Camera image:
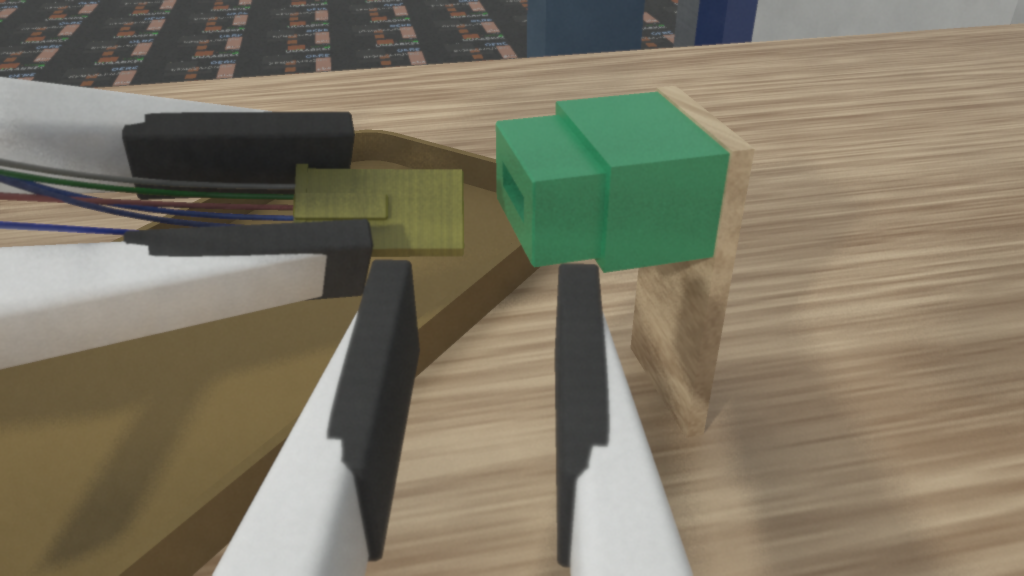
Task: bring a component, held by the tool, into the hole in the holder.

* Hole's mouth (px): [512, 191]
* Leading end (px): [463, 213]
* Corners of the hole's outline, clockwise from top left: [502, 160], [524, 197], [523, 223], [502, 185]
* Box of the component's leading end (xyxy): [462, 169, 464, 256]
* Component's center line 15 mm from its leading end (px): [379, 213]
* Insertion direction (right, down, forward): [0.97, -0.14, 0.21]
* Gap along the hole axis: 10.1 mm
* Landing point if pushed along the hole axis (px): [517, 206]
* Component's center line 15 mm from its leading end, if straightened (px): [380, 223]

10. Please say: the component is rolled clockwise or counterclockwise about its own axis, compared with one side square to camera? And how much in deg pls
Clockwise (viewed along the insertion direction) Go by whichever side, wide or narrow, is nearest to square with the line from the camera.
21.2° counterclockwise

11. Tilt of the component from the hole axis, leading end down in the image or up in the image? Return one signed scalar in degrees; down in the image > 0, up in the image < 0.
7.1

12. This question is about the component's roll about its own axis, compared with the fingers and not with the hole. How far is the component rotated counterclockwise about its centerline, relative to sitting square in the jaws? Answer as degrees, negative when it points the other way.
-10.4

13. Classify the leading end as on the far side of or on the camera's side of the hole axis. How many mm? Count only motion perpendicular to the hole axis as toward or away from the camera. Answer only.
2.3 mm to the camera's side

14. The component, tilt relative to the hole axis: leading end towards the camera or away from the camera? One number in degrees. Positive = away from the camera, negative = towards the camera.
-8.0

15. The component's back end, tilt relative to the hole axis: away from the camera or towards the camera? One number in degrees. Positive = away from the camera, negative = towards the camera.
8.0

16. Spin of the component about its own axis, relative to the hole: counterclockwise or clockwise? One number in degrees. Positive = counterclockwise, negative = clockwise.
-40.7

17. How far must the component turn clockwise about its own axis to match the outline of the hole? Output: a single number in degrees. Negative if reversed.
-40.7
